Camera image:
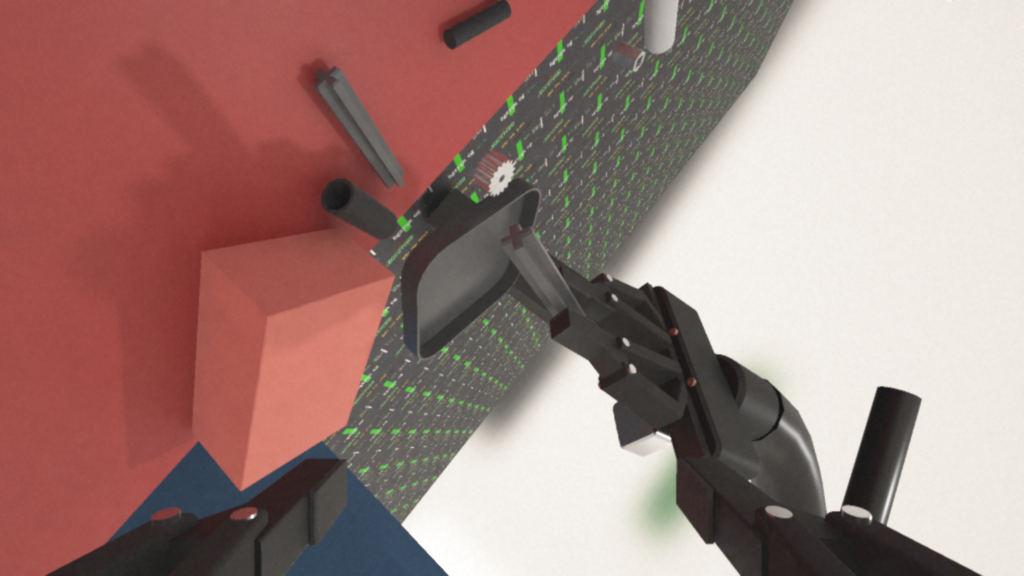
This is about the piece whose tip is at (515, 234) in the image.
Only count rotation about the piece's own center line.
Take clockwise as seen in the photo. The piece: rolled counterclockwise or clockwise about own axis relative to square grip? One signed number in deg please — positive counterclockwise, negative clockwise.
4

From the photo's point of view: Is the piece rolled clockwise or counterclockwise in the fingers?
counterclockwise

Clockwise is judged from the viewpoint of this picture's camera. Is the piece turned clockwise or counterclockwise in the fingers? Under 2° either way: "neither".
counterclockwise

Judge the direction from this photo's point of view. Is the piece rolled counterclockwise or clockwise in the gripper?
counterclockwise
